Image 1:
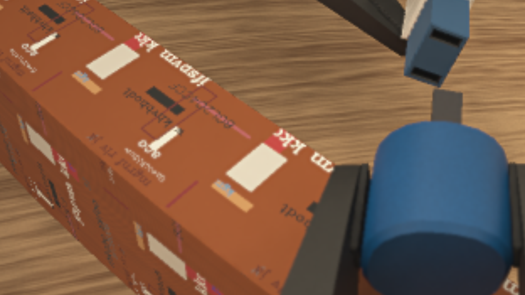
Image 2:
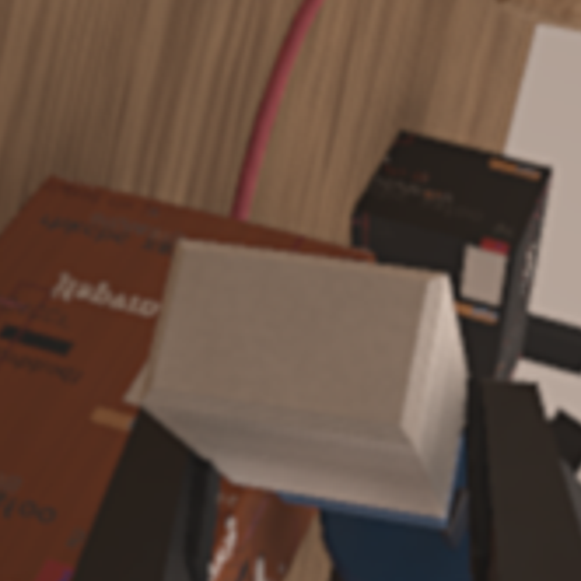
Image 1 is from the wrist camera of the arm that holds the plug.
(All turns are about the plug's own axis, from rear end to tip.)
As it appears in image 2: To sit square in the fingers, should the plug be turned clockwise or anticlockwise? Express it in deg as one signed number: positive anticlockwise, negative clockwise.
-12

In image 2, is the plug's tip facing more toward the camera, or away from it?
toward

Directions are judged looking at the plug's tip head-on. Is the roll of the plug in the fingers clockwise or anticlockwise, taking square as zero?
anticlockwise

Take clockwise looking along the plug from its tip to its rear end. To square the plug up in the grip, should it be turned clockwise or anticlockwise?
clockwise

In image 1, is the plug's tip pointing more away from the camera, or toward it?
away
